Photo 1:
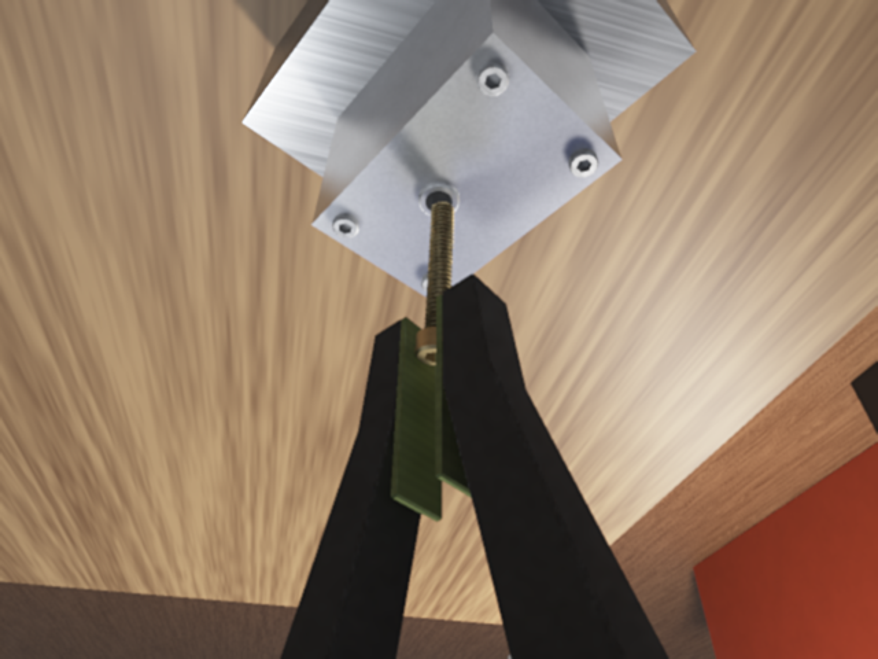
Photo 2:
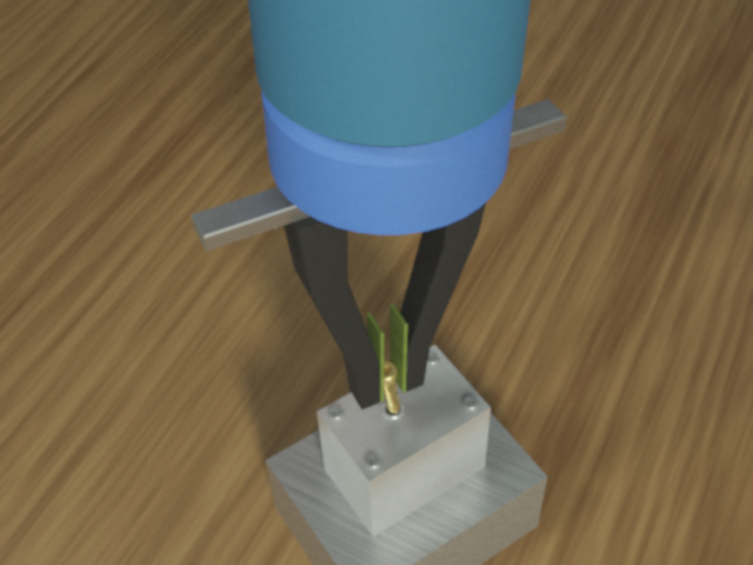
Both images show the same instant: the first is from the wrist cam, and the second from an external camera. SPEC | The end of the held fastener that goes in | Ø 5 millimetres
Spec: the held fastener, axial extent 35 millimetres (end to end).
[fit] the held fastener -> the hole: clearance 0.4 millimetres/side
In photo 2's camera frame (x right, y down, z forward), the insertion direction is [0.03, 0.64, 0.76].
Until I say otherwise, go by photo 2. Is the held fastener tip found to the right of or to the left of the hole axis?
right
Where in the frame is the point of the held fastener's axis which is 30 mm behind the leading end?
(386, 375)
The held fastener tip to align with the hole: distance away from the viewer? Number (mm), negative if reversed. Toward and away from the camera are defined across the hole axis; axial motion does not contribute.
0.6
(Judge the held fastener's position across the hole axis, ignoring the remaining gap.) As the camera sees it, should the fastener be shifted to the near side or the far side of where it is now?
the far side
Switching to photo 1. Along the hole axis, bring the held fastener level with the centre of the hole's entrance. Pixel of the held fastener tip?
(443, 203)
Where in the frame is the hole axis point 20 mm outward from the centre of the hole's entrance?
(437, 266)
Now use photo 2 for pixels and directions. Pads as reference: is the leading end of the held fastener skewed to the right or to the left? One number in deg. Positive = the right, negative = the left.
11.1
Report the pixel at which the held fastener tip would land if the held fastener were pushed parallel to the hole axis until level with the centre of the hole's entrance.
(394, 409)
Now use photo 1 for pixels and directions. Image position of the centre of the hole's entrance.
(438, 202)
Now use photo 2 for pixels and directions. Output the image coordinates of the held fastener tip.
(394, 407)
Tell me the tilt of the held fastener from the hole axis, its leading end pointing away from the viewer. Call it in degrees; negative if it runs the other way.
10.8
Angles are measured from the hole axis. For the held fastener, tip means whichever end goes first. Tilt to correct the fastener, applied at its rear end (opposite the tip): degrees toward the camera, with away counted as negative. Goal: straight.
-10.8°
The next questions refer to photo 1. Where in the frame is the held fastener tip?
(442, 209)
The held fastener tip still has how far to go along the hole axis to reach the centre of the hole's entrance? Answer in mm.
1.8 mm
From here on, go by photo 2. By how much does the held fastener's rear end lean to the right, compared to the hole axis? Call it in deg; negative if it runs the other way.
-4.4
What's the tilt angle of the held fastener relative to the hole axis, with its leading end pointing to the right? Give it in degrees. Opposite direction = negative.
4.4
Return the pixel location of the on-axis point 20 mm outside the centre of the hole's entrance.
(391, 379)
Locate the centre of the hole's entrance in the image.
(392, 408)
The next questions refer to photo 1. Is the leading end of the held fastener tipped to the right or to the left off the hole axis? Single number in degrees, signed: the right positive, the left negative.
1.2
